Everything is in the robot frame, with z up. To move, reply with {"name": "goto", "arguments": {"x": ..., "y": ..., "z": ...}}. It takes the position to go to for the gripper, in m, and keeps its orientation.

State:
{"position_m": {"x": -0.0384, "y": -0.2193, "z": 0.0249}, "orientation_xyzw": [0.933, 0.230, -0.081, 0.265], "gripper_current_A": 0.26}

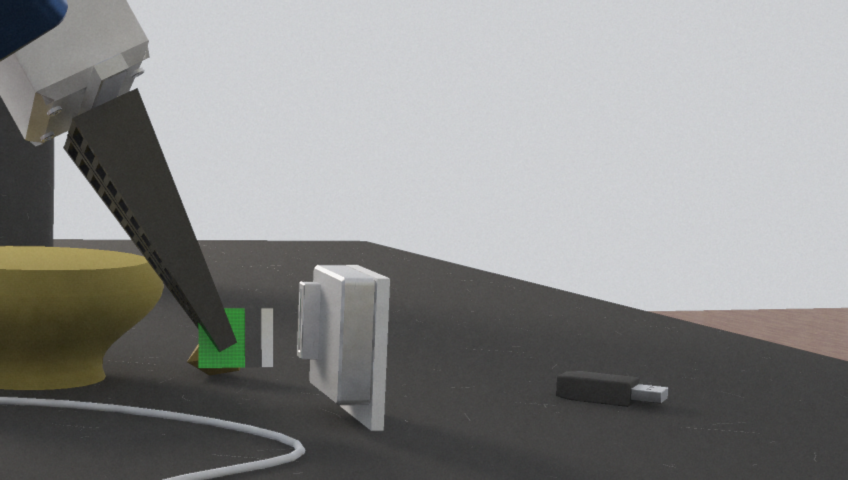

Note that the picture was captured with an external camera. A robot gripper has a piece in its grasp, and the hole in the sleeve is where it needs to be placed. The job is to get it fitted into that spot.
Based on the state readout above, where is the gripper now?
{"x": -0.0384, "y": -0.2193, "z": 0.0249}
